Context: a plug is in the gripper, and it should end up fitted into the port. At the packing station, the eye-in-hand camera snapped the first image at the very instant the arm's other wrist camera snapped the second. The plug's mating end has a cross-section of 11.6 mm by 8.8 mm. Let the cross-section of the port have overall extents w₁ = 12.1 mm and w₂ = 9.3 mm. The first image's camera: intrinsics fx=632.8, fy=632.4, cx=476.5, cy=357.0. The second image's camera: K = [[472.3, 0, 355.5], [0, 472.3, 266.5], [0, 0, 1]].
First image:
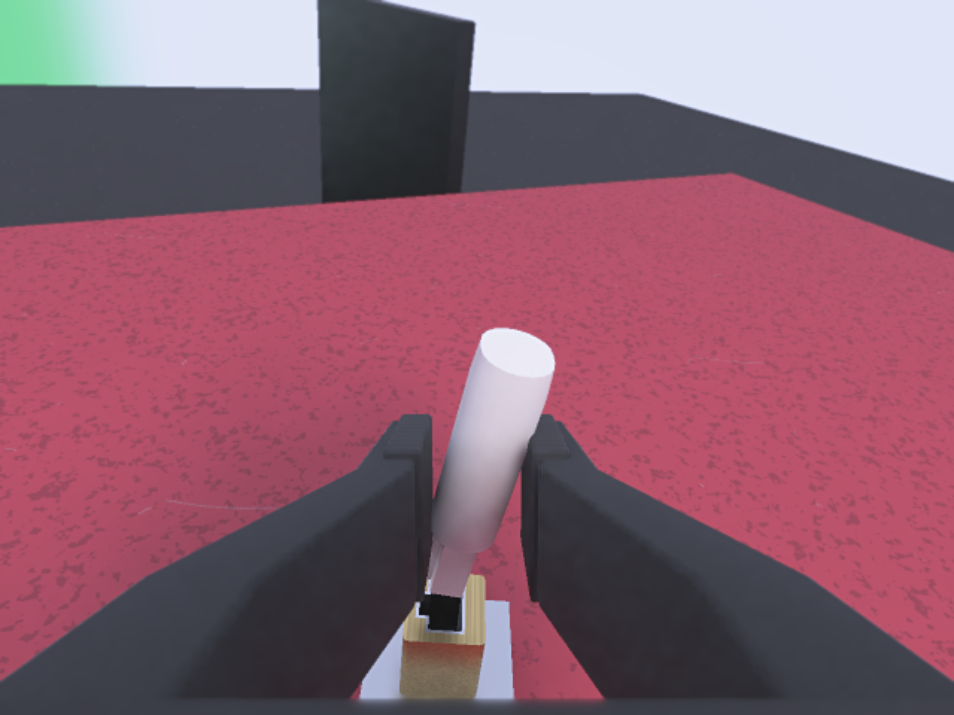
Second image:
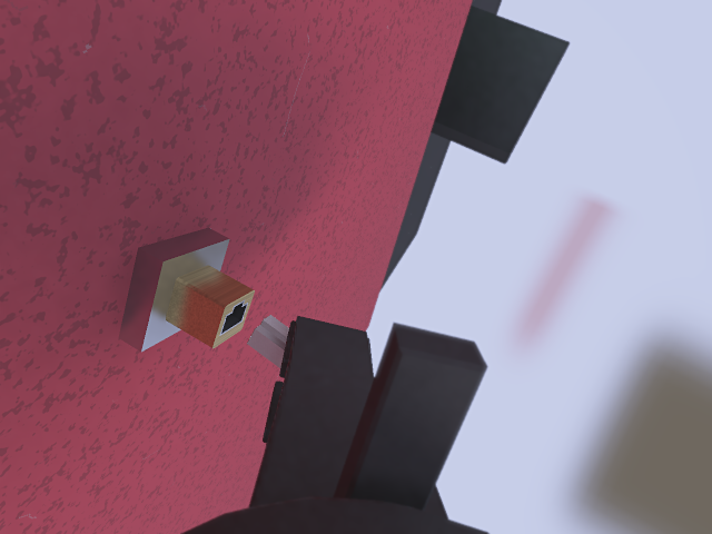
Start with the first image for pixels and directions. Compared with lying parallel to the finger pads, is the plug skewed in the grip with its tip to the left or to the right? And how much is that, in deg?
Left, 14 degrees
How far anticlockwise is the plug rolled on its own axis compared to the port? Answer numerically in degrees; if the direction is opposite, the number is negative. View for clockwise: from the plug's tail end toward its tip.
0
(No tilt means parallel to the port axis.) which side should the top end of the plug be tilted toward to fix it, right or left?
left
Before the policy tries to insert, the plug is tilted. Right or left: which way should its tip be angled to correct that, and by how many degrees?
Right, 8 degrees
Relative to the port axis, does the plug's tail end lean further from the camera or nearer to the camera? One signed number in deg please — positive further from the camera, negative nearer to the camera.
0
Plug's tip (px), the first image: [446, 573]
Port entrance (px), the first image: [445, 606]
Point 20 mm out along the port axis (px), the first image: [453, 541]
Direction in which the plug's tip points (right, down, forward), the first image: [-0.24, 0.83, 0.50]
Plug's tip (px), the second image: [259, 329]
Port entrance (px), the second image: [234, 318]
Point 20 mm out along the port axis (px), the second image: [284, 347]
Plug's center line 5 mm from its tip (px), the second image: [271, 338]
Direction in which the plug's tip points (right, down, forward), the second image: [-0.82, -0.56, 0.14]
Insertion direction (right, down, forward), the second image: [-0.87, -0.45, 0.19]
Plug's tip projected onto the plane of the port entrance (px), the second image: [236, 316]
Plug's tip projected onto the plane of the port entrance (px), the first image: [443, 602]
